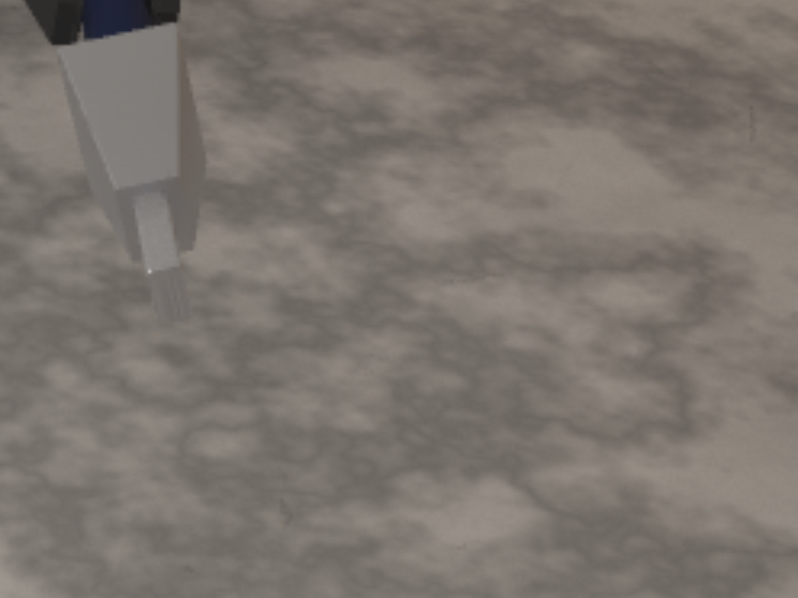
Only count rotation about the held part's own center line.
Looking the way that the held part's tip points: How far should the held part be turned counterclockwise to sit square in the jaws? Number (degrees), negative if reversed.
21
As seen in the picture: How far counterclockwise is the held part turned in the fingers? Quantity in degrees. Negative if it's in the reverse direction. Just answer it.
21
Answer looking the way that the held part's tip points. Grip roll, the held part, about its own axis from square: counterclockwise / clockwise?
clockwise
